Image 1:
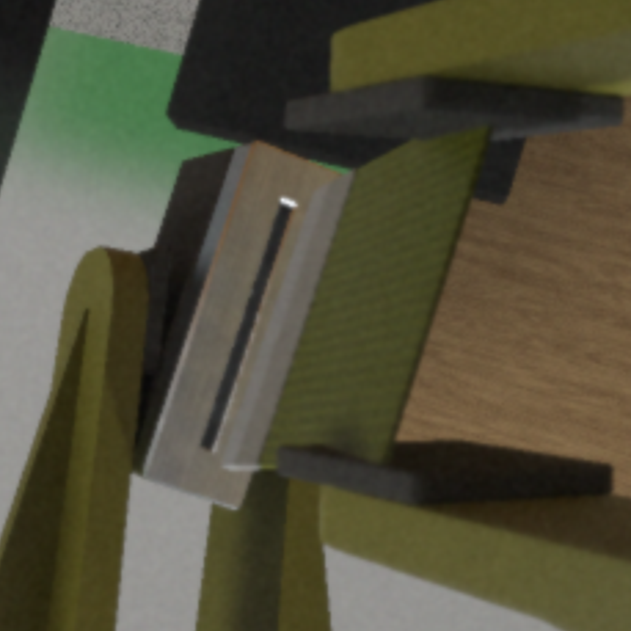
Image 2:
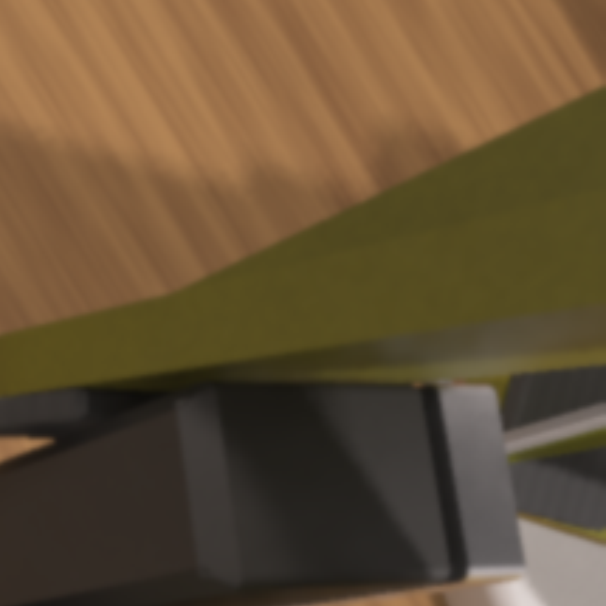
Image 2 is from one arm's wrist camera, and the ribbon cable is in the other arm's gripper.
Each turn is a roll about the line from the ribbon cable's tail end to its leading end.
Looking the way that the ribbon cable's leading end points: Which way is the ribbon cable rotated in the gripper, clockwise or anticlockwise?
Clockwise
